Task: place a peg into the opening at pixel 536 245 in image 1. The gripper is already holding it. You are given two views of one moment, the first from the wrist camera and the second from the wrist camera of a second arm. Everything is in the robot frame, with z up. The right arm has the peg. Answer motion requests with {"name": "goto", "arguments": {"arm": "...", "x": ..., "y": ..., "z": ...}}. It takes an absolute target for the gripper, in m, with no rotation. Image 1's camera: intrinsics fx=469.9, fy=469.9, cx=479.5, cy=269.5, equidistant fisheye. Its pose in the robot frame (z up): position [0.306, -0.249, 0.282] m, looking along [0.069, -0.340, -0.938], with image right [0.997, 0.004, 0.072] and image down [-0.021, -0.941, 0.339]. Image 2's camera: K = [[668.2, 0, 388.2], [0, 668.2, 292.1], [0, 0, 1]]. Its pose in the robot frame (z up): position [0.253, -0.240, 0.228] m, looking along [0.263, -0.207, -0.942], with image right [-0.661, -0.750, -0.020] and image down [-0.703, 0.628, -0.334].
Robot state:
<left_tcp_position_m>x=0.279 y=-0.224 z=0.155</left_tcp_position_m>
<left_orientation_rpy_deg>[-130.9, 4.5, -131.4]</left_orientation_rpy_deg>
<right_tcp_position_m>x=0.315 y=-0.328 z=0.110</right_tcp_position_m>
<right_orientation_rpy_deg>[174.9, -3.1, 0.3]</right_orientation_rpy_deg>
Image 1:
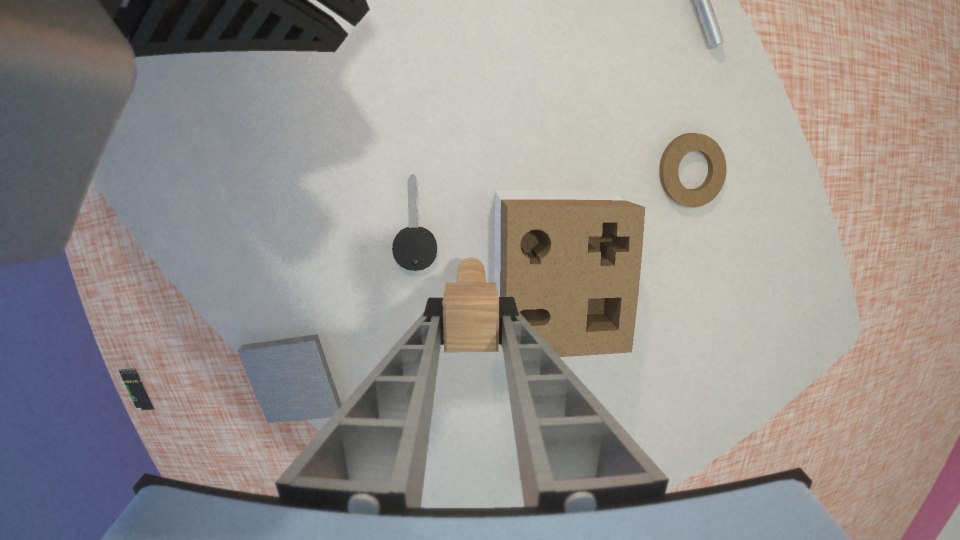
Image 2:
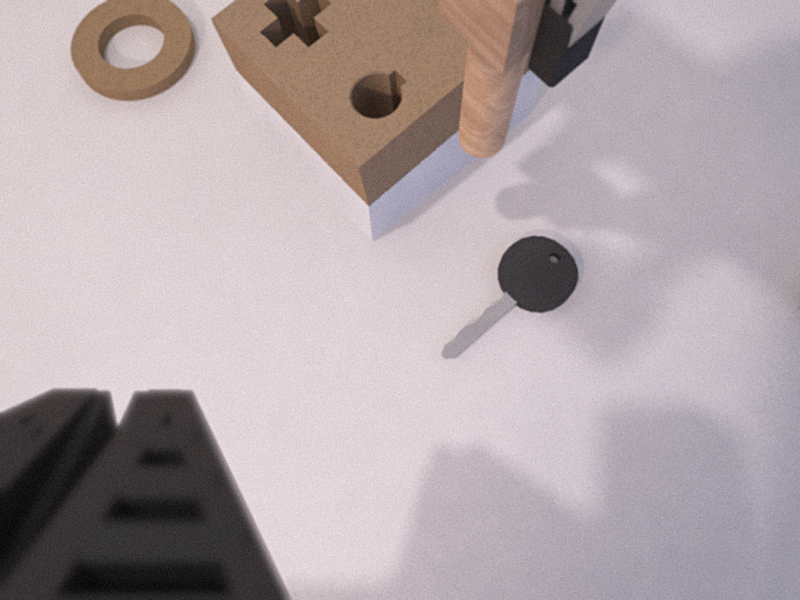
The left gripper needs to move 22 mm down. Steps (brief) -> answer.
Now at x=0.279 y=-0.224 z=0.155
Move by x=0.000 y=0.000 z=-0.022
x: 0.279 + 0.000 = 0.279
y: -0.224 + 0.000 = -0.224
z: 0.155 - 0.022 = 0.133
=> {"name": "goto", "arguments": {"arm": "left", "x": 0.279, "y": -0.224, "z": 0.133}}
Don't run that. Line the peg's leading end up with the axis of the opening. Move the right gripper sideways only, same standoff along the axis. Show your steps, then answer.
Now at x=0.315 y=-0.328 z=0.110
Move by x=0.033 y=0.012 z=-0.001
x: 0.315 + 0.033 = 0.348
y: -0.328 + 0.012 = -0.316
z: 0.110 - 0.001 = 0.109
=> {"name": "goto", "arguments": {"arm": "right", "x": 0.348, "y": -0.316, "z": 0.109}}
